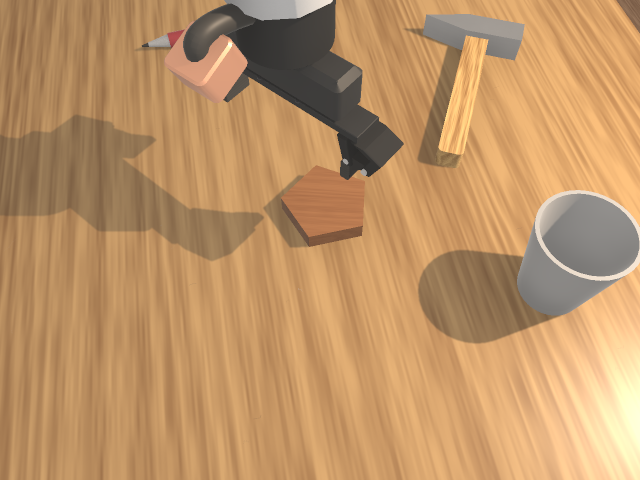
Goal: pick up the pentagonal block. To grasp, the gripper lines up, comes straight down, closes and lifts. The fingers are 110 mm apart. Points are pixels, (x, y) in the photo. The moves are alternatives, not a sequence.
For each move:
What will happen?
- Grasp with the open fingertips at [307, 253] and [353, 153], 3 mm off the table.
It's held firmly, and lifts cleanly.
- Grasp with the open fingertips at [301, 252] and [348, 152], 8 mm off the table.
It's held firmly, and lifts cleanly.
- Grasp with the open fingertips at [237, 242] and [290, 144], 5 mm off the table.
The fingers miss it, and close on air.
